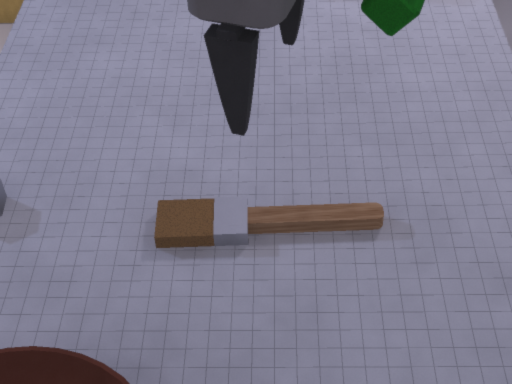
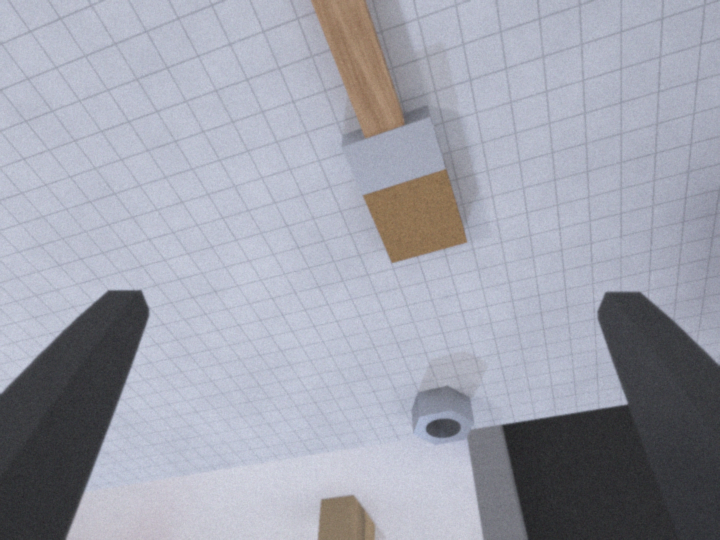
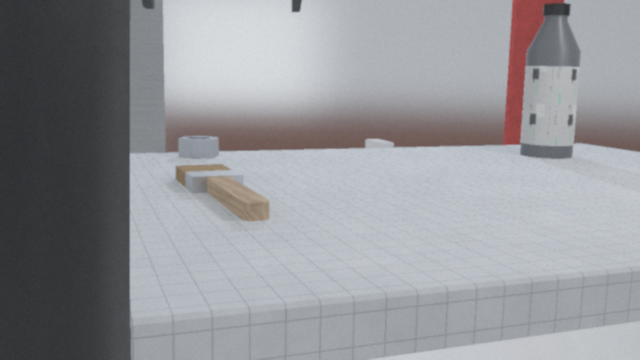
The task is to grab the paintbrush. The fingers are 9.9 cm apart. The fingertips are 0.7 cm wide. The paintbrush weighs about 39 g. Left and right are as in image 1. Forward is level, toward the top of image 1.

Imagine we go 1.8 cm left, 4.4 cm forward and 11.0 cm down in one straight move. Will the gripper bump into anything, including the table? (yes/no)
no
